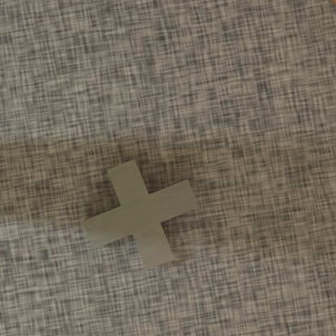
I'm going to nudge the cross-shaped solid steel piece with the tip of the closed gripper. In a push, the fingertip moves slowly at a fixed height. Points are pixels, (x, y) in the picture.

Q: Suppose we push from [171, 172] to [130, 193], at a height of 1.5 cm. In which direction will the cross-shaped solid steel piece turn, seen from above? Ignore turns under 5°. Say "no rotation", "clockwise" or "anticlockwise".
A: anticlockwise
